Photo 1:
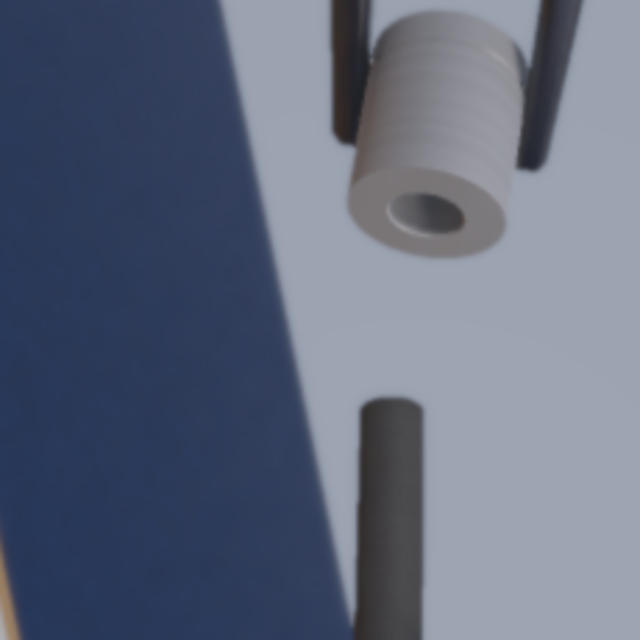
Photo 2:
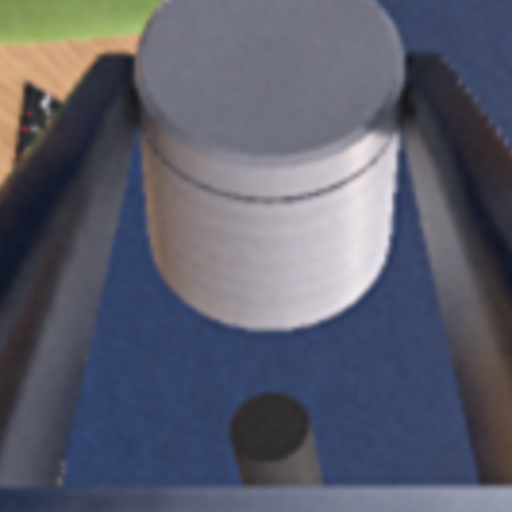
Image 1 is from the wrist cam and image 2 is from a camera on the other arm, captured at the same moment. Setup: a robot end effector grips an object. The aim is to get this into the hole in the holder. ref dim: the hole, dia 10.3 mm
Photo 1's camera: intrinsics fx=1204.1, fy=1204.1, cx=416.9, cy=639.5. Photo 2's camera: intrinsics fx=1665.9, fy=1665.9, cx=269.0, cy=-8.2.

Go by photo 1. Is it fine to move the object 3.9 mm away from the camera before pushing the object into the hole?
Not yet. Tilt the object's rear end 7 degrees left and 6 degrees away from the camera, pivoting on its tip. Then make that move, and guide it straight in.
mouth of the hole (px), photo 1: (426, 216)
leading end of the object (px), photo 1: (392, 411)
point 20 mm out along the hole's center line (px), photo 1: (404, 350)
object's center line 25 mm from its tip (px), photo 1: (389, 596)
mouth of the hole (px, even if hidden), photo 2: (269, 225)
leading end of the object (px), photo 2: (269, 427)
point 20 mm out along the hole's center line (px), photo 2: (269, 340)
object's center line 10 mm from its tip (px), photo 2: (282, 479)
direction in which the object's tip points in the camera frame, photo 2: [-0.14, -0.74, -0.66]
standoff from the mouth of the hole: 30.5 mm
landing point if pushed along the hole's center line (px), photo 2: (269, 261)
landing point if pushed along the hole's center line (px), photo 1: (426, 199)
